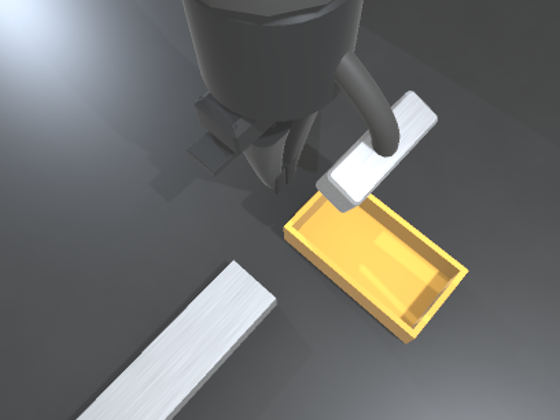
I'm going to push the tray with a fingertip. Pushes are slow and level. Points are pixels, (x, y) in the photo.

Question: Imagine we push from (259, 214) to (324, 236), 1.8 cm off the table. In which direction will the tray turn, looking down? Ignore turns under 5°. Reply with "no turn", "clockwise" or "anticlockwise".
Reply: no turn
